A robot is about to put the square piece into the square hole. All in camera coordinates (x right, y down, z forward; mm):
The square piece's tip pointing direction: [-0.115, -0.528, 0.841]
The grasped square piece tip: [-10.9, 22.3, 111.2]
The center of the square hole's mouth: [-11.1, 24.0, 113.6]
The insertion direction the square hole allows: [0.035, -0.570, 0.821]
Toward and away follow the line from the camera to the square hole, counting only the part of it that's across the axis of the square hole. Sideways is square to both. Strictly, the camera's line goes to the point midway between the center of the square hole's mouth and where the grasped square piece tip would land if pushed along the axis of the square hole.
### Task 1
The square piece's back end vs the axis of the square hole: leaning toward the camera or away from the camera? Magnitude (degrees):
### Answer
toward, 4°
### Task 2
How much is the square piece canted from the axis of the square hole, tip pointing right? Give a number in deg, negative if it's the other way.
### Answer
-8
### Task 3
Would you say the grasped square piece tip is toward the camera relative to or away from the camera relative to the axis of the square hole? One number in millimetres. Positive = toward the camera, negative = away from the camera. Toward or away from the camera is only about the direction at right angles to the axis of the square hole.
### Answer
+2.8
